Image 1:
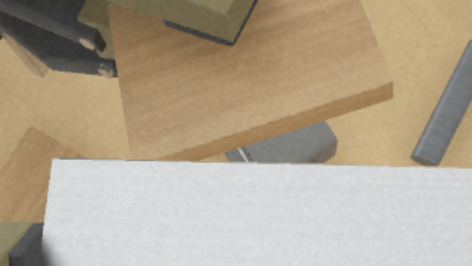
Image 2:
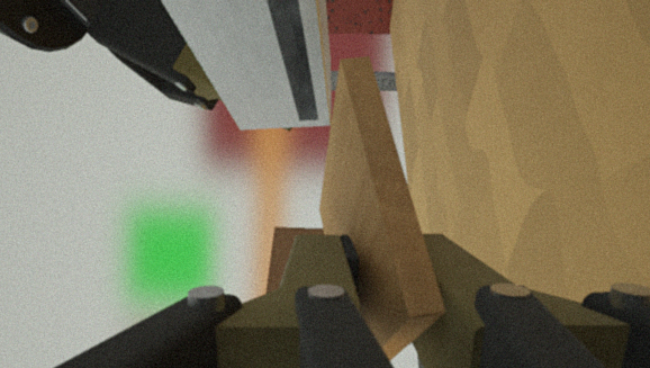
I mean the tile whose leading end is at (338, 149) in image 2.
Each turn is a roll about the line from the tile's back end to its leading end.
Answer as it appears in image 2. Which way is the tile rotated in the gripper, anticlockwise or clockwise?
clockwise
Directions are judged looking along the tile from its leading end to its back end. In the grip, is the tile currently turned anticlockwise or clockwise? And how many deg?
anticlockwise, 3°
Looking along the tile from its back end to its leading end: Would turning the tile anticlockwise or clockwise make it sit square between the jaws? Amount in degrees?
anticlockwise, 3°
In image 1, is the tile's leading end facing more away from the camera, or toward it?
toward
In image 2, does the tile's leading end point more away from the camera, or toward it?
away
